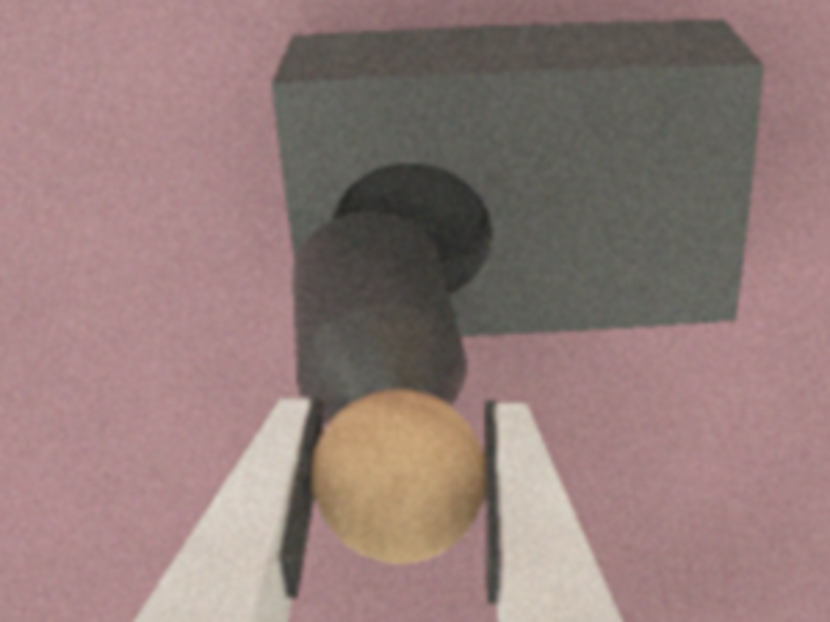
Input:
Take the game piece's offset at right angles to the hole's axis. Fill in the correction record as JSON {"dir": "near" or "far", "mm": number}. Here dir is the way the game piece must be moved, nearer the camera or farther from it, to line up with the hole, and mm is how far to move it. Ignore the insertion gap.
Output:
{"dir": "near", "mm": 6.2}

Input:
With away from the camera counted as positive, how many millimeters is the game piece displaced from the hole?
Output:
6.2 mm

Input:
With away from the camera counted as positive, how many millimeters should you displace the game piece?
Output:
-6.2 mm

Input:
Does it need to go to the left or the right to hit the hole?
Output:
right

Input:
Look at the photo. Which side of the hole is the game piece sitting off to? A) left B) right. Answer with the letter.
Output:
A

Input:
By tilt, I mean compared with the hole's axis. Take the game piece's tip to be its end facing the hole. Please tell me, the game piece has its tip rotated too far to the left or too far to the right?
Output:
Too far to the left.
